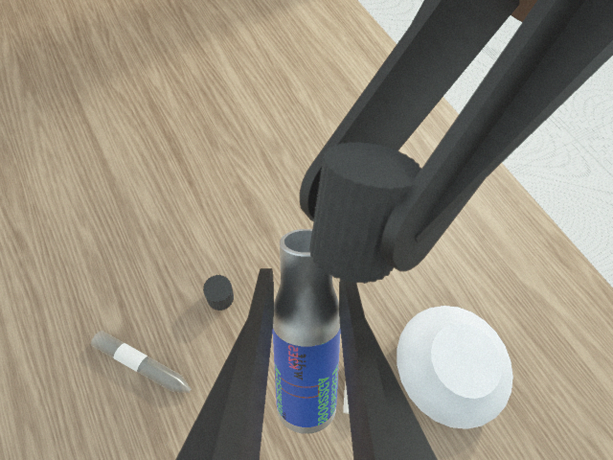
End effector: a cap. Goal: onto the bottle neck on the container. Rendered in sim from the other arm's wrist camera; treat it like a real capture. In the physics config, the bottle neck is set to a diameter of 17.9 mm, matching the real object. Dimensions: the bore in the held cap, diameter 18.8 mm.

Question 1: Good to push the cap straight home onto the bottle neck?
No. Swing the cap's back end 7° left and 7° farther from the camera, pivoting on its leading end. Move the cap 14.1 mm left and 15.6 mm farther from the camera. Then slide it straight on.
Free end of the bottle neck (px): [306, 241]
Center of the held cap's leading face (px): [352, 253]
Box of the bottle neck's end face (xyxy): [279, 228, 333, 255]
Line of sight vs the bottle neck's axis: 60°
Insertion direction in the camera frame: [0.00, 0.88, 0.47]
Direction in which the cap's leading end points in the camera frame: [-0.12, 0.81, 0.58]
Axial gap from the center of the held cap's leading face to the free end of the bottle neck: 5.3 mm
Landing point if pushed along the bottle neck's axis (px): [351, 269]
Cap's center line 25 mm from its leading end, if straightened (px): [357, 170]
